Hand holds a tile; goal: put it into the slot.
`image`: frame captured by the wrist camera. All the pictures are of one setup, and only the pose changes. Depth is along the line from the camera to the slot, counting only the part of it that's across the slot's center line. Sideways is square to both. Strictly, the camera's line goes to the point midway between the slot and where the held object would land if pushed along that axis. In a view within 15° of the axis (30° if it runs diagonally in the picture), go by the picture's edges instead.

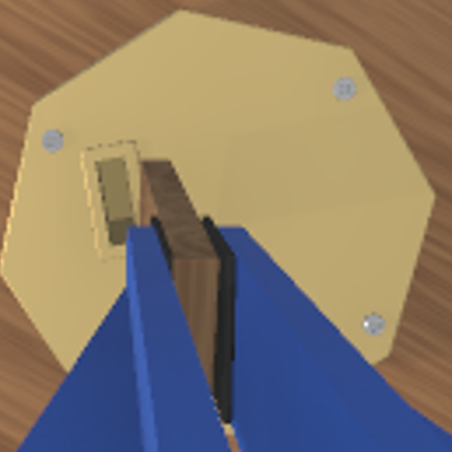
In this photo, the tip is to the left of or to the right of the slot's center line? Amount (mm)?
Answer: 8 mm right
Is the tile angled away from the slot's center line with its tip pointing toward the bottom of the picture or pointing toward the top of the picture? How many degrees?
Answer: 2 degrees up
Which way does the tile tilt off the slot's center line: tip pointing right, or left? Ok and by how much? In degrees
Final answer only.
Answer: 0 degrees
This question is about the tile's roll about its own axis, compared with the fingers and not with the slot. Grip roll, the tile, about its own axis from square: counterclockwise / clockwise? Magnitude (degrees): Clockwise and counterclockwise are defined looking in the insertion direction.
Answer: 1 degree clockwise
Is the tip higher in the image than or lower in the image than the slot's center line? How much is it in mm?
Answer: 1 mm higher
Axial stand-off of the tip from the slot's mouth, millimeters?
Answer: Unclear when looking along the axis: about 0 to 12 mm. A side view would help.

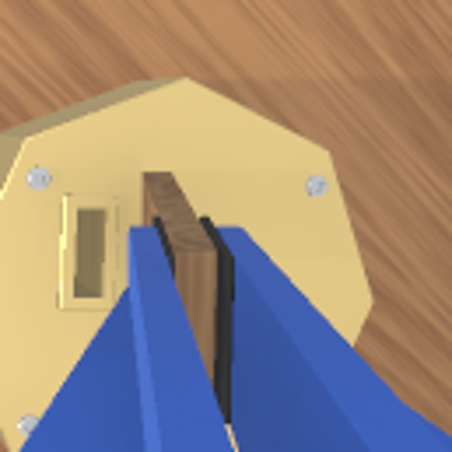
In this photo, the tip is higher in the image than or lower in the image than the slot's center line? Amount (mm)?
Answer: 13 mm higher
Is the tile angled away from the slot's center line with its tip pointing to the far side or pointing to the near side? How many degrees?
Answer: 12 degrees to the far side
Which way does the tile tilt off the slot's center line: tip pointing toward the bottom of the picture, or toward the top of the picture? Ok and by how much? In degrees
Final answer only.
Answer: 9 degrees up
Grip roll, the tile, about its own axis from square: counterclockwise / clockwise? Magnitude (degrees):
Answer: 0 degrees
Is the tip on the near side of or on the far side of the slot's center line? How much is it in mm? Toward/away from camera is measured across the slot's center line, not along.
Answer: 10 mm to the far side
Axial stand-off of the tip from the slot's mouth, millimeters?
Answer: Unclear from this far: about 0 to 7 mm. A closer look would help.

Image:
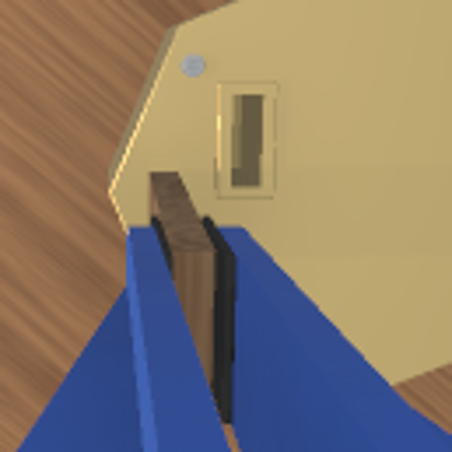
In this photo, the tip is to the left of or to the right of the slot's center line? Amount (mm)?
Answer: 18 mm left
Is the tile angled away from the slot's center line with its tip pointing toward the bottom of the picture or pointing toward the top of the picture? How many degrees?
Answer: 0 degrees
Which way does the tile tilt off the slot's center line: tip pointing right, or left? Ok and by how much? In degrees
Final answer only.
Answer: 1 degree right
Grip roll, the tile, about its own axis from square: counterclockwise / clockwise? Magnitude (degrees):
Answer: 0 degrees
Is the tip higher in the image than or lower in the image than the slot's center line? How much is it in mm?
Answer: 16 mm lower
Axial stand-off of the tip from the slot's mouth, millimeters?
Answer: Unclear when looking along the axis: about 0 to 5 mm. A side view would help.

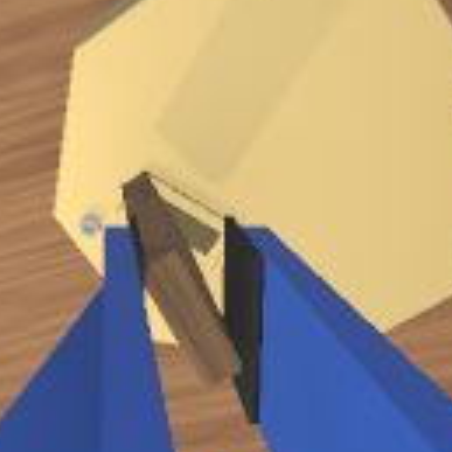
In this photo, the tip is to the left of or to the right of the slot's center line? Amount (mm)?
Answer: 5 mm left
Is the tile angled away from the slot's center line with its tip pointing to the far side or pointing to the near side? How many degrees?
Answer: 14 degrees to the far side
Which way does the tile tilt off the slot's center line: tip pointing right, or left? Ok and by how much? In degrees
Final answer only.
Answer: 6 degrees left
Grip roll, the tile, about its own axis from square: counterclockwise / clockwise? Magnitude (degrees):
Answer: 30 degrees counterclockwise
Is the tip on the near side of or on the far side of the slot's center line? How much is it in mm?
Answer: 2 mm to the near side
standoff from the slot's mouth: 4 mm

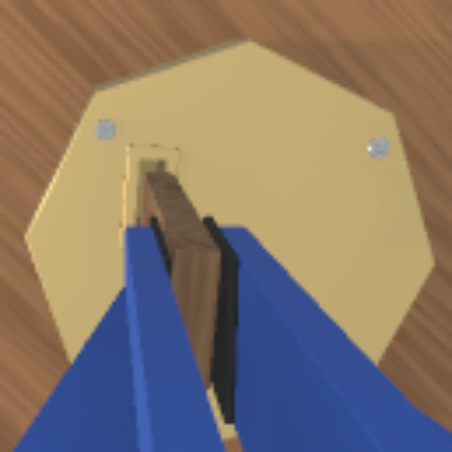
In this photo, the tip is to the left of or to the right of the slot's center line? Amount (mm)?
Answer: 0 mm
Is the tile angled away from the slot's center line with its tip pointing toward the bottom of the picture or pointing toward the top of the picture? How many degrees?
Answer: 0 degrees
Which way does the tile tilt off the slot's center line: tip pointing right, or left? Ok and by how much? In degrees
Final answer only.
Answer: 0 degrees
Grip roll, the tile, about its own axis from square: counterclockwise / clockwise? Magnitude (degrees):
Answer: 4 degrees clockwise
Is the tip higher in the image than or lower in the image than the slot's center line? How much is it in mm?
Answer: 0 mm
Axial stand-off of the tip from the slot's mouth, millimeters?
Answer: Unclear when looking along the axis: about 2 to 28 mm. A side view would help.

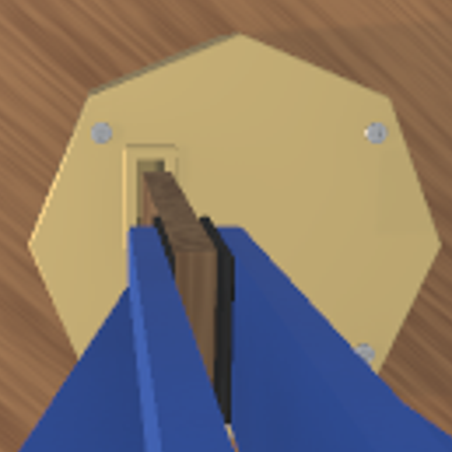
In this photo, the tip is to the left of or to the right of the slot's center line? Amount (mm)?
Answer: 0 mm
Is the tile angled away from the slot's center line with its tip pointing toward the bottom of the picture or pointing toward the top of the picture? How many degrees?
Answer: 0 degrees
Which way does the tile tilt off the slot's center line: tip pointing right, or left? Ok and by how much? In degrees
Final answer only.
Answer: 0 degrees
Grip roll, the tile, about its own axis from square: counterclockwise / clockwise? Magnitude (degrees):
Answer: 0 degrees
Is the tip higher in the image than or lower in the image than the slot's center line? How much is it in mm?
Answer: 0 mm
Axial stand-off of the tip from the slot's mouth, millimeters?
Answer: Unclear when looking along the axis: about 2 to 28 mm. A side view would help.

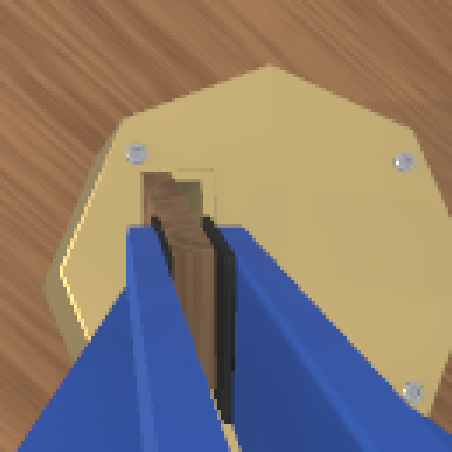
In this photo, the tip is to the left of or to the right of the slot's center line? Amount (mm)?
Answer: 10 mm left
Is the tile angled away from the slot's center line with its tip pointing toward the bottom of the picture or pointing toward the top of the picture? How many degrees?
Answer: 19 degrees up
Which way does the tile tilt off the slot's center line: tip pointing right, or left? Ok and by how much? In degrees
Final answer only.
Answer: 8 degrees right
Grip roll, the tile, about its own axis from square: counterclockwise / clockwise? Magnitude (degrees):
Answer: 2 degrees counterclockwise
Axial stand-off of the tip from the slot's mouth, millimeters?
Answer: Unclear from this far: about 0 to 15 mm. A closer look would help.
